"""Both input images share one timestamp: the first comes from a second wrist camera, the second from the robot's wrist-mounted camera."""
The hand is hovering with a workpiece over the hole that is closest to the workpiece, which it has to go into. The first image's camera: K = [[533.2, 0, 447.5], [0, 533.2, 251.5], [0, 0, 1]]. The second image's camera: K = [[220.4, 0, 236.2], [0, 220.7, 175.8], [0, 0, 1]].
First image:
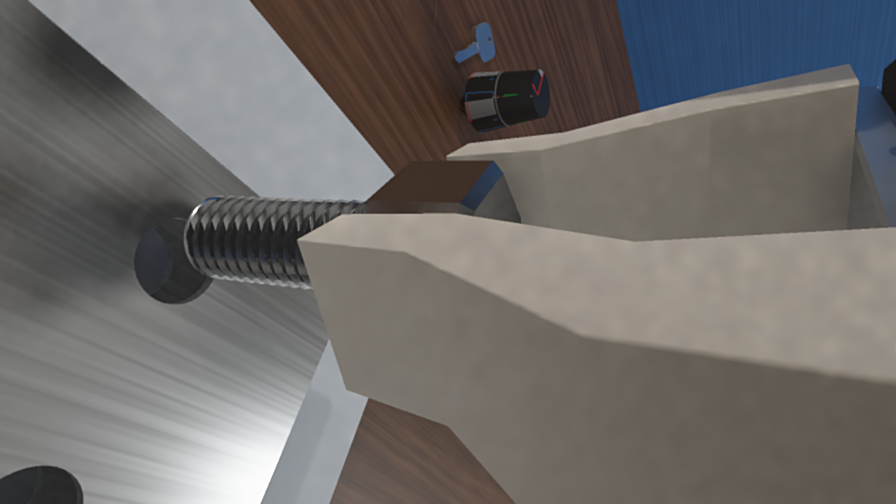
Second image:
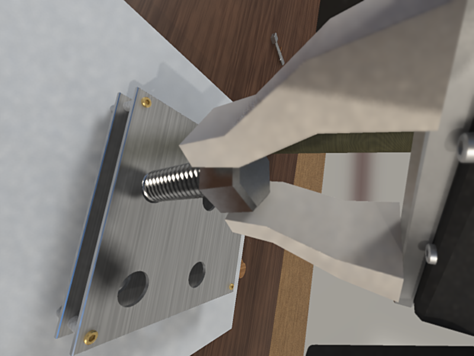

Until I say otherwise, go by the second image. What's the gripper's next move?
Tilt the workpiece's rear end 9.0° toward the bottom of the picture, pivoting on its tip. Shift the workpiece 0.8 mm toward the bottom of the picture and 5.8 mm further from the camera. Then push it straight in.
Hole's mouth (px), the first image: (178, 261)
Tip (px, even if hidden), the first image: (216, 236)
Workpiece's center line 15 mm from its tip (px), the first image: (278, 241)
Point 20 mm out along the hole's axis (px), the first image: (244, 264)
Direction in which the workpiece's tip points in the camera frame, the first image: [-0.91, -0.07, 0.40]
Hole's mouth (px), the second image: (155, 187)
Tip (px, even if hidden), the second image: (155, 186)
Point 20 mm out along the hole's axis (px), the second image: (182, 190)
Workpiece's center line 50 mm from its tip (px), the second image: (240, 173)
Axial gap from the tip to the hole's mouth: 7.2 mm
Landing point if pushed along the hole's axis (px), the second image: (146, 185)
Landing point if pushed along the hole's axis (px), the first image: (194, 236)
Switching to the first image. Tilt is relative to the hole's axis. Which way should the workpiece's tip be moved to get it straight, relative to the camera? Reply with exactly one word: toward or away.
away
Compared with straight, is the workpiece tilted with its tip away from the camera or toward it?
It's tilted with its tip toward the camera.
